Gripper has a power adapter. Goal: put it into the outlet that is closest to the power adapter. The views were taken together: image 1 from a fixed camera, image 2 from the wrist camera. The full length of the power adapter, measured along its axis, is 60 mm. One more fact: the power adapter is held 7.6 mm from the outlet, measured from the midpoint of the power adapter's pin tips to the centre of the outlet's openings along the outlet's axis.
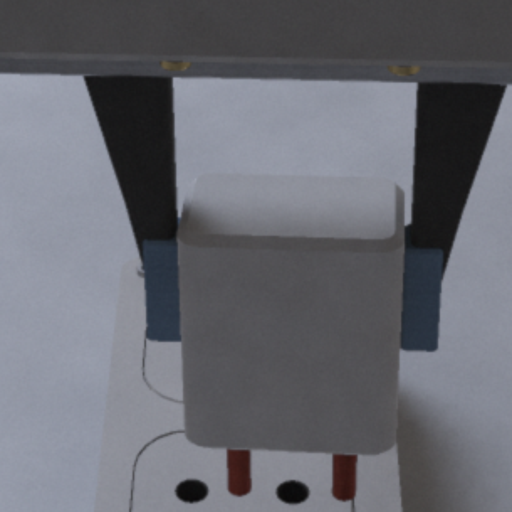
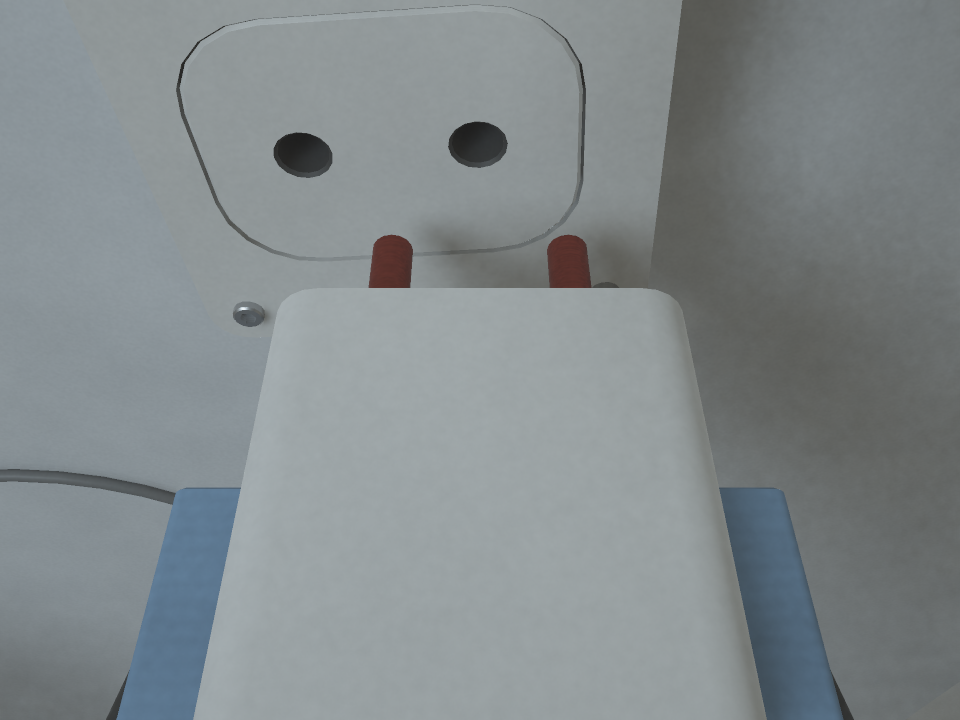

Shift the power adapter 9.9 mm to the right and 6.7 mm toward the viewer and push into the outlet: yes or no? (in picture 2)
No. That move goes the wrong way. Swing the power adapter's rear end 6 degrees away from the viewer, pivoting on its tip. Roll it 4 degrees anticlockwise, as seen from its rear end. Move the power adapter 9.9 mm to the left and 6.7 mm toward the viewer. Then slide it straight in.
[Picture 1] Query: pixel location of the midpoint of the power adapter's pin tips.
[291, 493]
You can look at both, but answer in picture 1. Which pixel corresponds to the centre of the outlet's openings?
[242, 491]
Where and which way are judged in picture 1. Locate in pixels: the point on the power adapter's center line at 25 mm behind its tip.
[292, 381]
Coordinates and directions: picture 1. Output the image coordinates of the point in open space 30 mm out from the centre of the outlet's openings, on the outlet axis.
[241, 371]
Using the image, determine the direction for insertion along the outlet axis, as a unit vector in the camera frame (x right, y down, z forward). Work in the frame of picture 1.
[0.03, 0.79, 0.61]
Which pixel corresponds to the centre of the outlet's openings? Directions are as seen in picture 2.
[390, 150]
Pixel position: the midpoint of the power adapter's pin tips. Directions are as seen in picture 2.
[480, 247]
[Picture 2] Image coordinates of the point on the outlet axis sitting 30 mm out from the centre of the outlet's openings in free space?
[376, 375]
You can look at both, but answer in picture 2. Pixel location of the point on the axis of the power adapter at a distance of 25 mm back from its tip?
[480, 426]
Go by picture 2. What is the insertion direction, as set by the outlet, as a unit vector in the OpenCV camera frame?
[-0.02, -0.80, 0.60]
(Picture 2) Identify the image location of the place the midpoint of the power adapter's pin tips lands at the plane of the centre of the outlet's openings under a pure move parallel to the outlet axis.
[478, 198]
